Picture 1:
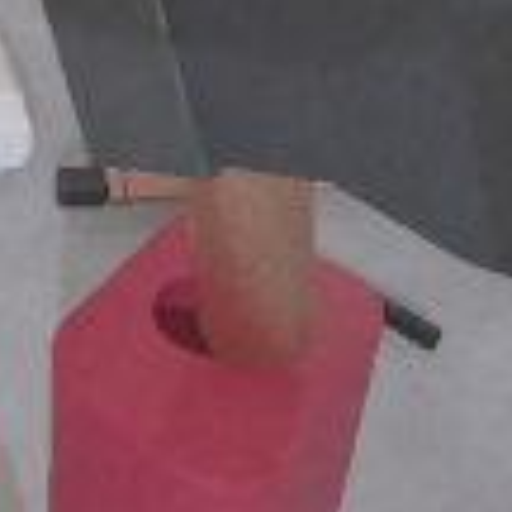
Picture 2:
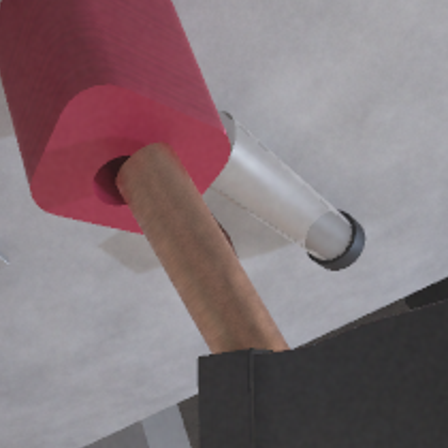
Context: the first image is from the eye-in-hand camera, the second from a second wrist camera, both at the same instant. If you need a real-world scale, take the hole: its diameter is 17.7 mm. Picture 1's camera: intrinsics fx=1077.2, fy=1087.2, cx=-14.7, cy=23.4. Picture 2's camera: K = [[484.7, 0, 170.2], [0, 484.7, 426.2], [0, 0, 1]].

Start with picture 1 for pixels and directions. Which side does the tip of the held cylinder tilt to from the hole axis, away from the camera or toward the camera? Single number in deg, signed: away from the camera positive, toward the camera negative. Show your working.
If it were straight, the held cylinder would be seen about 44° from end-on
It's seen about 30° from end-on
Its tail end leans 44 - 30 = 14° toward the camera, so its tip points away from the camera
Final answer: 14

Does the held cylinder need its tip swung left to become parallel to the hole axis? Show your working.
Tip at (257, 323)
30 mm back along its center line: (249, 209)
If it were straight, that would be at (280, 175)
The difference has a component of 26.2 px left
At about 7.33 px/mm, that's 26.2 / 7.33 = 3.6 mm
Its tail end leans asin(3.6 / 30) = 7° that way, so its tip points right
Final answer: Yes

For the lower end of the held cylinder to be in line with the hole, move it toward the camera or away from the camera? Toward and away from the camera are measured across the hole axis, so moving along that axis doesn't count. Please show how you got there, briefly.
Picture 1: tip at (257, 323), hole at (206, 313)
Picture 2: tip at (145, 169), hole at (123, 181)
Let g be the gap along the axis, d the offset away from picture 1's camera, and s the offset to the right in picture 1
s ≈ 8.0 mm
In picture 1 it looks -0.2 mm out along the axis: 0.7 g + 0.72 d - 0.02 s = -0.2
In picture 2 it looks -1.1 mm out along the axis: 0.74 g - 0.22 d - 0.64 s = -1.1
Solving: g = 4.2 mm, d = -4.1 mm
Final answer: Away

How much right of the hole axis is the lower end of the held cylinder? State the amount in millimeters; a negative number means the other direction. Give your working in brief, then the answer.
Tip at (257, 323), hole at (206, 313)
Gap along the axis ≈ 4.3 mm
Pushed straight in, it lands at (254, 342)
Its miss has a component of 51.1 px right
Scale that way ≈ 6.36 px/mm
Offset = 51.1 / 6.36 = 8.0 mm
Final answer: 8.0
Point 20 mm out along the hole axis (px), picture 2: (143, 240)
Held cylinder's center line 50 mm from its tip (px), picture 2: (239, 331)
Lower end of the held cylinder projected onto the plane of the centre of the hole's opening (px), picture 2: (141, 156)
